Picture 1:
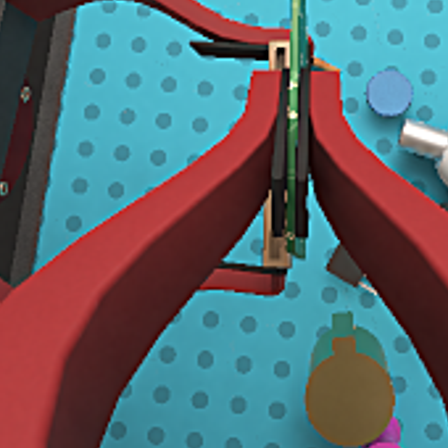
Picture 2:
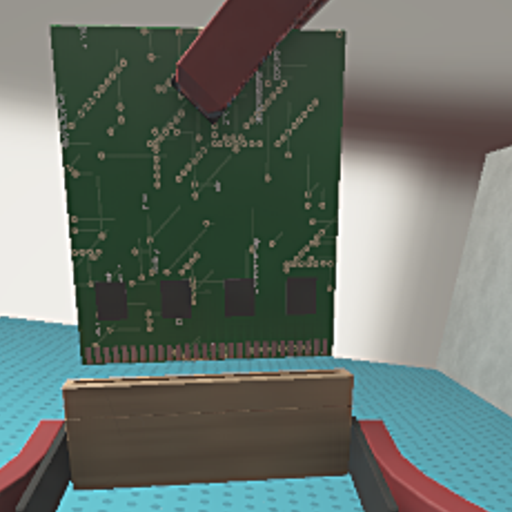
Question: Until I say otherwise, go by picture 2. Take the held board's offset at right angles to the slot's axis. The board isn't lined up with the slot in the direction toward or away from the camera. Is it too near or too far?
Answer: Too far
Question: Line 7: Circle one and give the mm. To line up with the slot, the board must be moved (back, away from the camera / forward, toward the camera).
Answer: Forward, toward the camera, 7.2 mm
